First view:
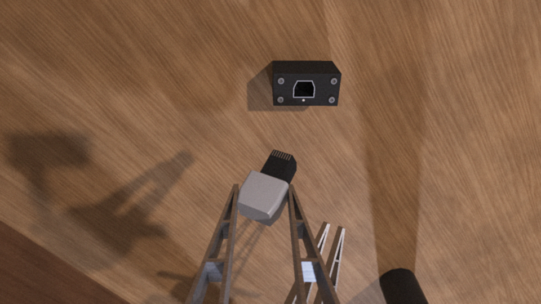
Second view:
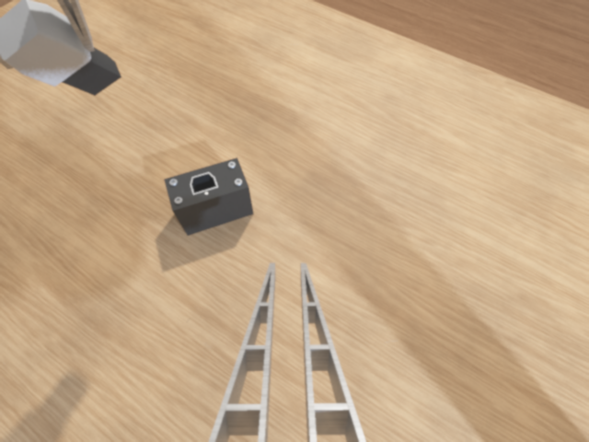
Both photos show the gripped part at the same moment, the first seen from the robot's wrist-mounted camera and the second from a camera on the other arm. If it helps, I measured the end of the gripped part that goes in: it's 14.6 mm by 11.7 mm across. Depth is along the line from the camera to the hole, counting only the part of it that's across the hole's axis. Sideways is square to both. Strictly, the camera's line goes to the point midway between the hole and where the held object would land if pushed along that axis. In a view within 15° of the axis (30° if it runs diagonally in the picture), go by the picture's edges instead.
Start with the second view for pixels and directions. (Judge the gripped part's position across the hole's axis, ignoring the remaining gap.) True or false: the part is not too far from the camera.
True

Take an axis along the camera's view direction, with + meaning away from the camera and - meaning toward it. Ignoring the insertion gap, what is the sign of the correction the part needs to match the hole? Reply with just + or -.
+
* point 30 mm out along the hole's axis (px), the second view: (191, 154)
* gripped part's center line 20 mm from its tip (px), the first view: (267, 189)
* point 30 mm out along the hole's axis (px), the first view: (309, 103)
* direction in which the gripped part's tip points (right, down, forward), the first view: [0.42, -0.71, 0.56]
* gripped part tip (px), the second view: (103, 74)
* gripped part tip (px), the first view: (283, 159)

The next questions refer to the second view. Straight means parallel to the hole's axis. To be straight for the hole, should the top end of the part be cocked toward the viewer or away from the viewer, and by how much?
Away from the viewer, 18.1°

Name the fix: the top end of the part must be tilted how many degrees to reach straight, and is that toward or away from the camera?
18.1 degrees away from the camera
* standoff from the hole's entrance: 94.3 mm
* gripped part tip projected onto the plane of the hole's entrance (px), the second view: (173, 197)
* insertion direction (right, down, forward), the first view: [-0.01, -0.50, 0.86]
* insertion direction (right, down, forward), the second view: [-0.02, 0.46, 0.89]
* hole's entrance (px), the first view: (304, 89)
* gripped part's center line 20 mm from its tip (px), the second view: (57, 51)

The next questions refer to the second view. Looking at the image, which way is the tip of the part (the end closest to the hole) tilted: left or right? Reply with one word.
right

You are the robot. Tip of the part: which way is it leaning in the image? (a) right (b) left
a
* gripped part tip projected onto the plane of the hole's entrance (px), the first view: (276, 93)
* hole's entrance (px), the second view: (203, 182)

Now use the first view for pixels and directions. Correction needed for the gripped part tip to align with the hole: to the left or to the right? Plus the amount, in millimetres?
21.3 mm right
